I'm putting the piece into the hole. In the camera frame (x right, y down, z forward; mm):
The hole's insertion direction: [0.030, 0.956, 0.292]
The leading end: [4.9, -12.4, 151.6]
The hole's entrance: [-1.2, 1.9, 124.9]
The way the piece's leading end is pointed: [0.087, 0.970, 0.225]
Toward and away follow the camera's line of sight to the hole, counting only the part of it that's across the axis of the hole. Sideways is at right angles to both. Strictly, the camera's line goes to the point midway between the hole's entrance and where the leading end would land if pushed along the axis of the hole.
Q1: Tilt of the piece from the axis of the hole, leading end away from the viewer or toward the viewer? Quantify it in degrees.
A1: toward, 4°

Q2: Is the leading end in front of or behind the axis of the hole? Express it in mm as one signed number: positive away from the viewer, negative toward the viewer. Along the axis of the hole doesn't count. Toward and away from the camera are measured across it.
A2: 29.8

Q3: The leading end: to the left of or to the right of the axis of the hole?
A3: right

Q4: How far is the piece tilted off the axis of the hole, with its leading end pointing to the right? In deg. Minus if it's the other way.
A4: 3
